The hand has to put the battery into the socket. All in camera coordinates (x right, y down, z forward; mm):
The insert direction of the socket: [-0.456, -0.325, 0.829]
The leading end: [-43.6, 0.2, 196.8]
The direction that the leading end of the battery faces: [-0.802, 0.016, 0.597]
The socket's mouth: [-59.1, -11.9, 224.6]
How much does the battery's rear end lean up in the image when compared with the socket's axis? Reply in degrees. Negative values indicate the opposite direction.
+13

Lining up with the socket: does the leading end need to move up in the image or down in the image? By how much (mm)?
up, 1 mm

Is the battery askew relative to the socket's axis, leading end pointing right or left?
left
